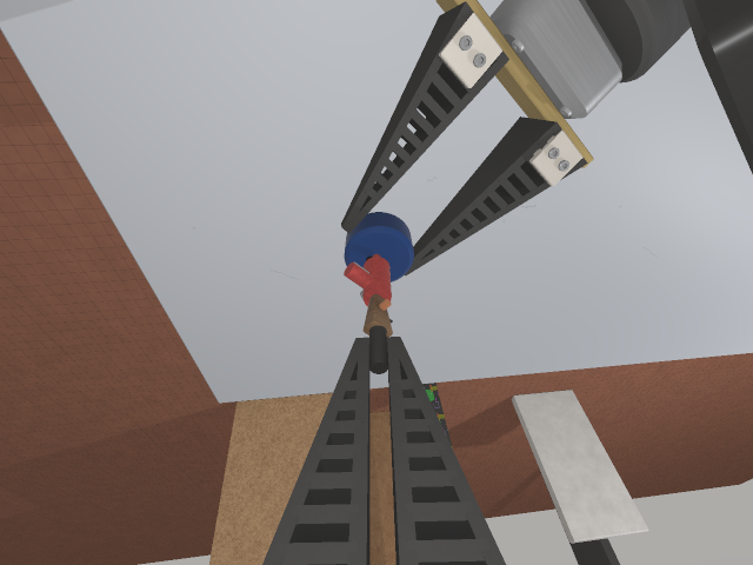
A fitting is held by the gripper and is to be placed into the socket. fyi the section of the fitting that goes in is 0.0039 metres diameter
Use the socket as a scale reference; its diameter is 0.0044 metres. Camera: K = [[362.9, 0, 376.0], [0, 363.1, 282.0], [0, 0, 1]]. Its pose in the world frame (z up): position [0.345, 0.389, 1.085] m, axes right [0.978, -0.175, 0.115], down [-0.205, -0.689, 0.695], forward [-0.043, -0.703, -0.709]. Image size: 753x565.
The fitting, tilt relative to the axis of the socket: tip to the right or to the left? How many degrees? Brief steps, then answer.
Tip at x=376, y=257
50 mm back along its center line: x=378, y=335
If it were straight, that would be at x=378, y=335
The difference has a component of 0.0 px to the left
At about 2.83 px/mm, that's 0.0 / 2.83 = 0.0 mm
Its back end leans asin(0.0 / 50) = 0° that way
So: 0 deg
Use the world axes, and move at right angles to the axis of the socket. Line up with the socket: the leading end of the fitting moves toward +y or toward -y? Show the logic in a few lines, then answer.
Move to the right ≈ -2.7 mm, along [0.98, -0.17, 0.10]
Move further from the camera ≈ 2.4 mm, along [-0.19, -0.98, 0.12]
y: -2.7 × -0.17 + 2.4 × -0.98 = -1.9 mm
So: -y
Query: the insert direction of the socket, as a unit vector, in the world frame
[0.08, -0.14, -0.99]
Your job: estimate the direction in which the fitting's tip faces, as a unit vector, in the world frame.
[0.08, -0.14, -0.99]
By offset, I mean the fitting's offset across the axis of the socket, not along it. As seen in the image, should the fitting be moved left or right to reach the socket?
Left
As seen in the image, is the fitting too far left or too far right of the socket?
Too far right
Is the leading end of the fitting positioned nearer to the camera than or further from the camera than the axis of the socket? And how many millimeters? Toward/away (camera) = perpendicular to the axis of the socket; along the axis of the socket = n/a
nearer, 2.4 mm
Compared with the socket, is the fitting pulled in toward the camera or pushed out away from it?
Pulled in
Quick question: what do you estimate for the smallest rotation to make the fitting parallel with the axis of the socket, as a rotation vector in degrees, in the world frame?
[0, 0, 0]
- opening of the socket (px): x=370, y=259
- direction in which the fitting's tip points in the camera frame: [-0.01, -0.61, 0.79]
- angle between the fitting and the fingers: 0 deg
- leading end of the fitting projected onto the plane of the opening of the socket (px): x=376, y=255
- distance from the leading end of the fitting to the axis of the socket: 3.6 mm
